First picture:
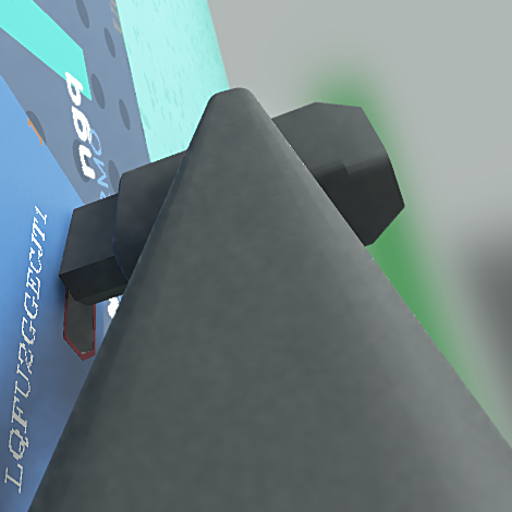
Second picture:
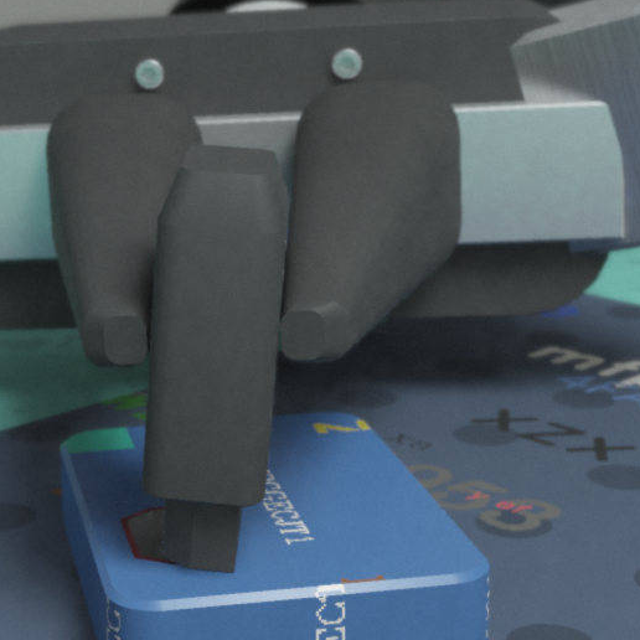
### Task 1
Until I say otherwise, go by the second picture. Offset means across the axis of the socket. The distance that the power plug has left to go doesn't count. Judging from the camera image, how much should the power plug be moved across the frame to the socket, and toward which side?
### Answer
4.0 mm toward the left

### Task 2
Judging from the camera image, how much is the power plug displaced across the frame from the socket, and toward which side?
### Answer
4.0 mm toward the right

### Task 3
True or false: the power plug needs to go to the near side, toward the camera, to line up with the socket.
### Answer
False

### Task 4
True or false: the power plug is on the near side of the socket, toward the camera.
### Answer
True

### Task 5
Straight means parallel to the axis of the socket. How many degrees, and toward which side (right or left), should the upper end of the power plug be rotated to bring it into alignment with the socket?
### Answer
4.9° to the left

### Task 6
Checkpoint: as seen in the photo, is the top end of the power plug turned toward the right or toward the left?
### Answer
right

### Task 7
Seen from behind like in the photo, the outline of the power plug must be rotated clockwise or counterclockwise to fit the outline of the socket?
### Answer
counterclockwise

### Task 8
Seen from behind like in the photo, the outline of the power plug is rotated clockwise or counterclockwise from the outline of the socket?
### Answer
clockwise

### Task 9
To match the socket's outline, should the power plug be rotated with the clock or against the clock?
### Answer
against
